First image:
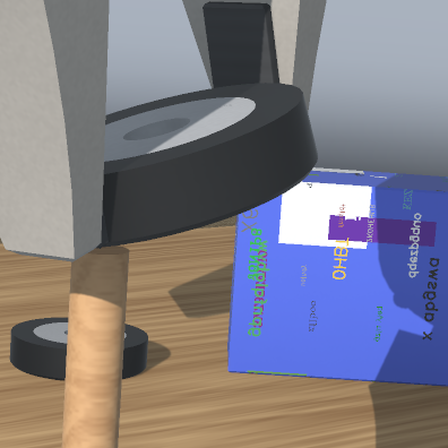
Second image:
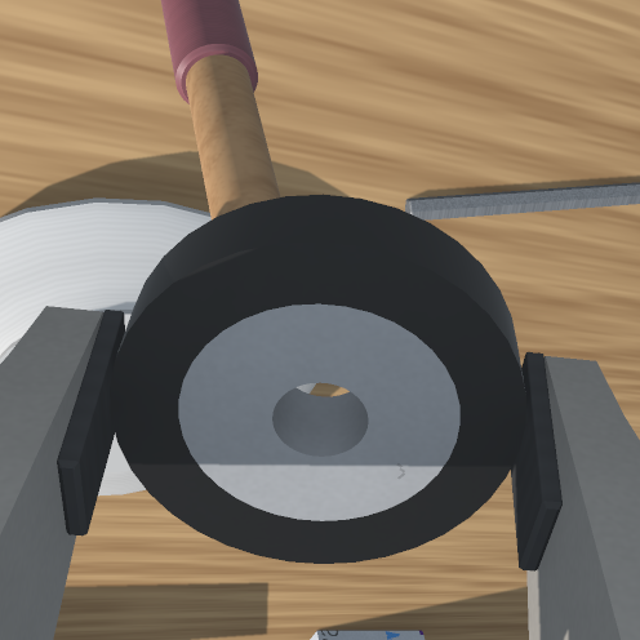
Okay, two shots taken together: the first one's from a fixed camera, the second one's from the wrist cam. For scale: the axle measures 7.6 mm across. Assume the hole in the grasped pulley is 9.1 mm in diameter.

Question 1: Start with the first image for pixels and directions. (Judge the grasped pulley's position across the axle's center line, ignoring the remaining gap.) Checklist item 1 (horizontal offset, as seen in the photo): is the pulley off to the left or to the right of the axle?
Right
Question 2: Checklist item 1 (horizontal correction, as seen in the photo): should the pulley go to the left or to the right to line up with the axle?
Left
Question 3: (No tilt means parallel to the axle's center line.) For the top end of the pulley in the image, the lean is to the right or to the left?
left
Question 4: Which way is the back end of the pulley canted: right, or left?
It's canted left.
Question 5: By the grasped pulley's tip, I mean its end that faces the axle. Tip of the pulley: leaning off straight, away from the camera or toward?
Away
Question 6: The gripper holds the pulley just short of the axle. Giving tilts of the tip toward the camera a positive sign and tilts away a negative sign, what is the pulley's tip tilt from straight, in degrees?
-5°
